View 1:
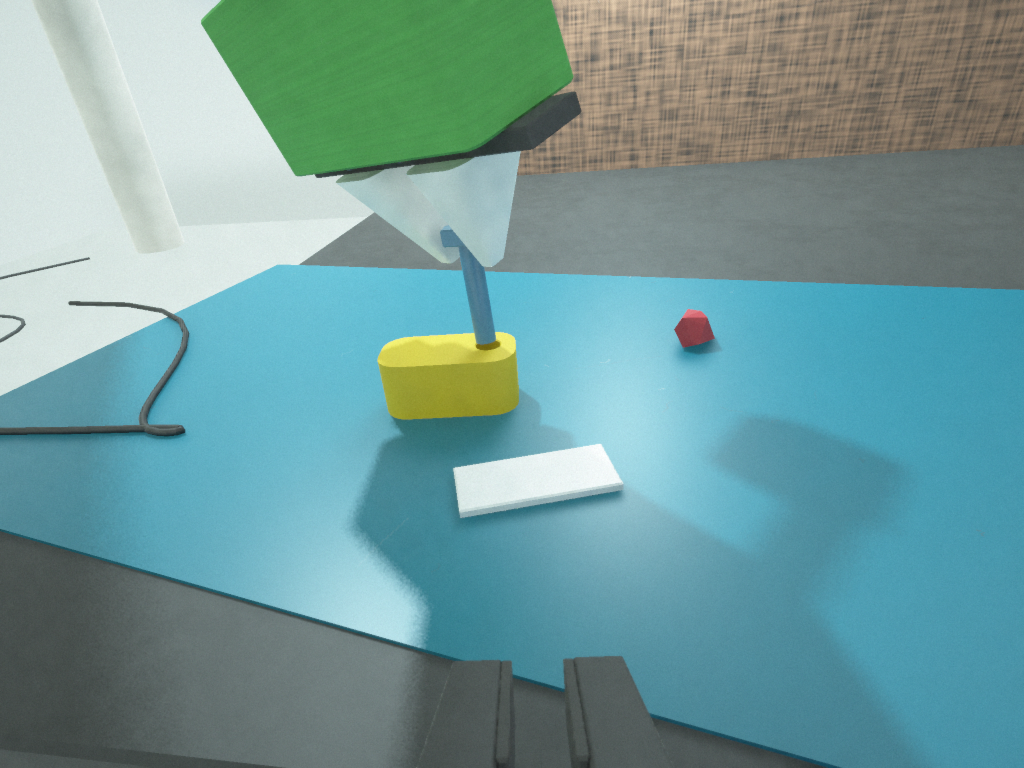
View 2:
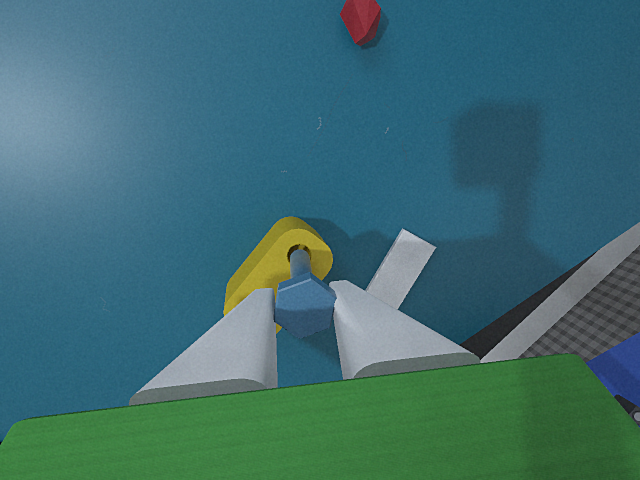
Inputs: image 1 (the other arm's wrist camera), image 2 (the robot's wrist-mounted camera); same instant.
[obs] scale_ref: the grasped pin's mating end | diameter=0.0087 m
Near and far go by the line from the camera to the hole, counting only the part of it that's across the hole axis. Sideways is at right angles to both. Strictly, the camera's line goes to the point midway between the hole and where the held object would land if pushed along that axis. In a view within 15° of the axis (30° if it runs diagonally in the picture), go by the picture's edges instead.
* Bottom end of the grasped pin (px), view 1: [486, 340]
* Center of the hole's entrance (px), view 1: [488, 344]
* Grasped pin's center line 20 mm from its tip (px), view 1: [477, 293]
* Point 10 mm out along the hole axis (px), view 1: [485, 322]
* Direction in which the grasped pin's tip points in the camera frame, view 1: [0.16, 0.90, 0.41]
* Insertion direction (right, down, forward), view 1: [0.08, 0.87, 0.49]
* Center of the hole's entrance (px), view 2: [299, 255]
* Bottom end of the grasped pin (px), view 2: [299, 258]
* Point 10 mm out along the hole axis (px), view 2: [302, 263]
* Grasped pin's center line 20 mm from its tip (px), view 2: [301, 276]
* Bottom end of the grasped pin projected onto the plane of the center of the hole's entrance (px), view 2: [299, 257]
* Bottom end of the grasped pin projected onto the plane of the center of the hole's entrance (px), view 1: [486, 344]
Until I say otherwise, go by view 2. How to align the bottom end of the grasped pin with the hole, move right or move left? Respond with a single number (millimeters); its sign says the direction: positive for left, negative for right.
-0.4
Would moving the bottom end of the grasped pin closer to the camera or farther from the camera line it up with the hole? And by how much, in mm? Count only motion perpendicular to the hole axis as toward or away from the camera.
0.7 mm closer
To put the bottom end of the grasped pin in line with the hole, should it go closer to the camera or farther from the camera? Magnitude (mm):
0.7 mm closer
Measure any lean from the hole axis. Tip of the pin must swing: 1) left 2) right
1
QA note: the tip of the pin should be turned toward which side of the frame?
Left
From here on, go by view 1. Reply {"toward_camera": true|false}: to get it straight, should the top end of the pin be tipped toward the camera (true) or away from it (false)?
{"toward_camera": true}
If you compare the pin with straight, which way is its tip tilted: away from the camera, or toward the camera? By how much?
Toward the camera, 5 degrees
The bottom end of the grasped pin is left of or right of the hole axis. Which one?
Left
